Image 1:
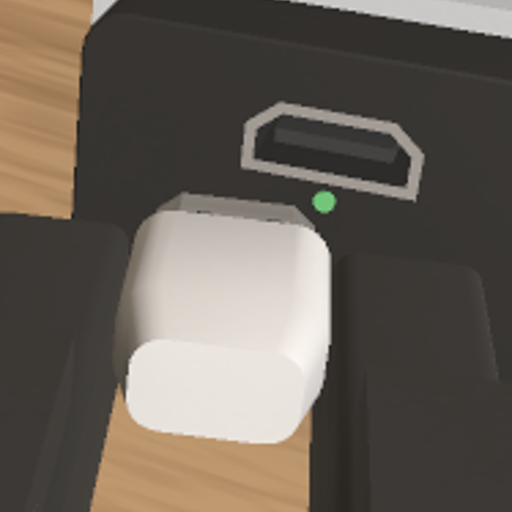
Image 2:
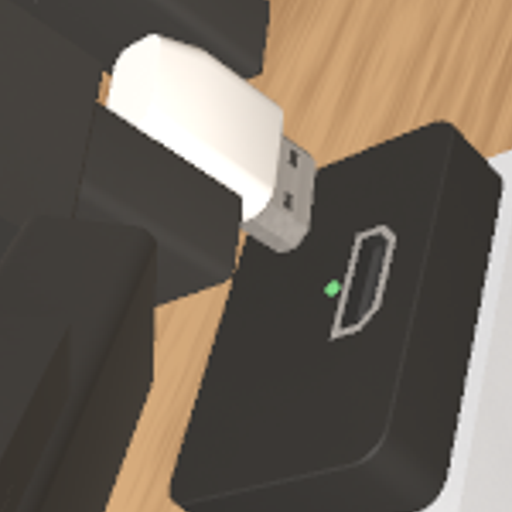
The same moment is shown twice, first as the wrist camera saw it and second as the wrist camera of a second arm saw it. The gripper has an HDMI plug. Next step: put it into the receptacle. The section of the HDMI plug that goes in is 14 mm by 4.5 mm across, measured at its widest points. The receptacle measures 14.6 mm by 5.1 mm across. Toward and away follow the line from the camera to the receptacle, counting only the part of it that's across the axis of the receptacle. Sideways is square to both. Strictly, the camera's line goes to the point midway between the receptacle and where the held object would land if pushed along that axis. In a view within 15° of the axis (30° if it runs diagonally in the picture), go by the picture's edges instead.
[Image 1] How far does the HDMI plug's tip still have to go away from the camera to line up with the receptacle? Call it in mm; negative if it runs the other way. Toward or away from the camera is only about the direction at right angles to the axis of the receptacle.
-5.8
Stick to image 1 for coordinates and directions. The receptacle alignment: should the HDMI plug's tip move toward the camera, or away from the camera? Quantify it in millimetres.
Toward, 5.8 mm
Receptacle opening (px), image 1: (332, 148)
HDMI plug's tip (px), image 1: (235, 221)
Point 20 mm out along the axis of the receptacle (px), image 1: (288, 241)
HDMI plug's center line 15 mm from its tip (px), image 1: (225, 303)
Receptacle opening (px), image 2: (365, 278)
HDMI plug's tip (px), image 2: (300, 200)
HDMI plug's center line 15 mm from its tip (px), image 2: (216, 143)
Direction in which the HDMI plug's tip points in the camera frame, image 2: [0.66, 0.39, 0.64]
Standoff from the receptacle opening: 10.2 mm
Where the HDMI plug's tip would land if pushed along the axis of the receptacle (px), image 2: (351, 247)
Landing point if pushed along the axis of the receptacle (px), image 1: (260, 175)
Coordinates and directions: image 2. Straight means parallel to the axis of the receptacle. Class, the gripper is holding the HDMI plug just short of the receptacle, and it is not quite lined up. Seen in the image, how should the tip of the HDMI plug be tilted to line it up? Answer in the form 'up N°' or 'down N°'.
down 7°
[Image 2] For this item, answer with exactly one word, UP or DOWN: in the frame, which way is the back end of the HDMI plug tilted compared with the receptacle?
DOWN
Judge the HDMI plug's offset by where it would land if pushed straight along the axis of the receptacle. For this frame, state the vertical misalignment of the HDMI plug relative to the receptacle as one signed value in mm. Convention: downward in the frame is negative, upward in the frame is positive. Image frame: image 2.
+1.6 mm
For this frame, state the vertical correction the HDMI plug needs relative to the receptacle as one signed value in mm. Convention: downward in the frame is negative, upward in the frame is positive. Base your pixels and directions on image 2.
-1.6 mm
